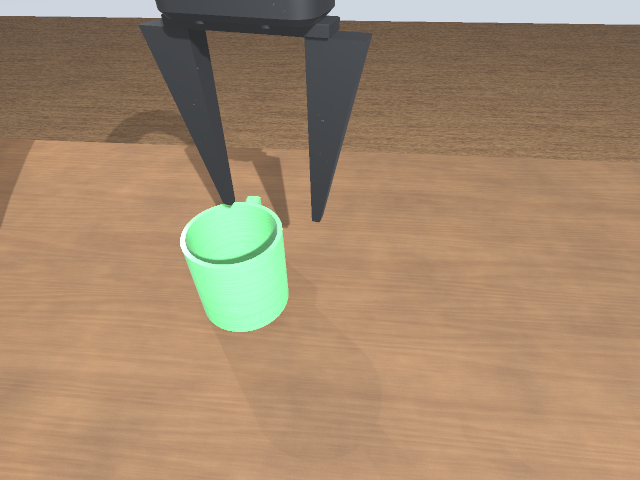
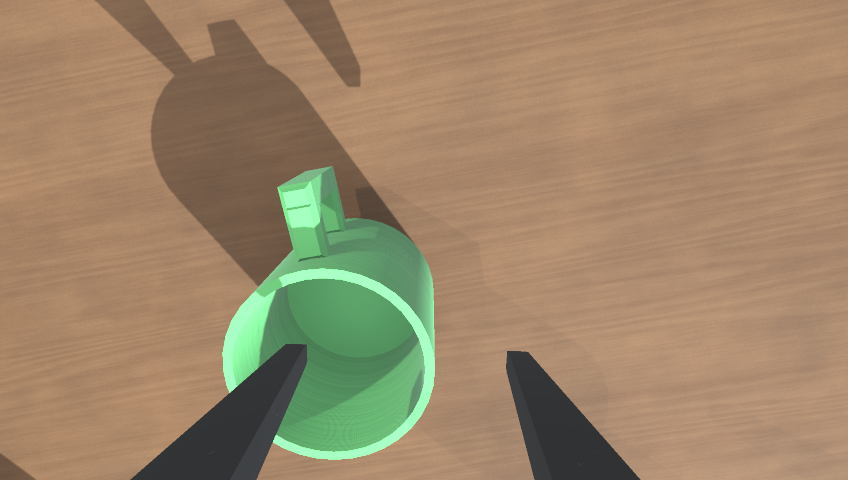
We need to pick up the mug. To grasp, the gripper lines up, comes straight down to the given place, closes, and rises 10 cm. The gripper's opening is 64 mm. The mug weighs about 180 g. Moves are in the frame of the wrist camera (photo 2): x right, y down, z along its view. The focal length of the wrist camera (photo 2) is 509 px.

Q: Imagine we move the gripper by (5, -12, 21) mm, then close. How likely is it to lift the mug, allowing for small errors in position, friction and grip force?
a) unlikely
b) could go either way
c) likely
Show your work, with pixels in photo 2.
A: Open fingertips: (334, 306) and (511, 312)
Their height above the table: 69 mm
Way in: clear.
The fingers overlap it by 8 mm from their tips.
Width at the pads: 8 mm
Once gripped, the pads press on it head-on.
Weight: about 180 g
Center of mass: (345, 305), 34 mm horizontally from the middle of where it's gripped
The pads can hold that.
Answer: c
